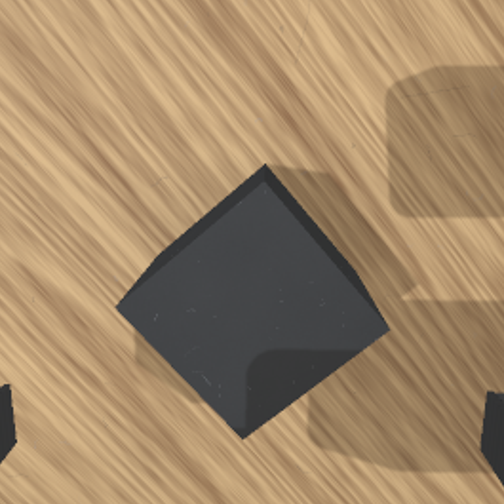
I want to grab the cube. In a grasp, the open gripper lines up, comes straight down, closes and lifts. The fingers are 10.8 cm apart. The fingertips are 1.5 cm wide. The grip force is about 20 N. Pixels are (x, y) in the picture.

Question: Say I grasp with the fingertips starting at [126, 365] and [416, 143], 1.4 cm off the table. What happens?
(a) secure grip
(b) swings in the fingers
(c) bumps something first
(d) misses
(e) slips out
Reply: a
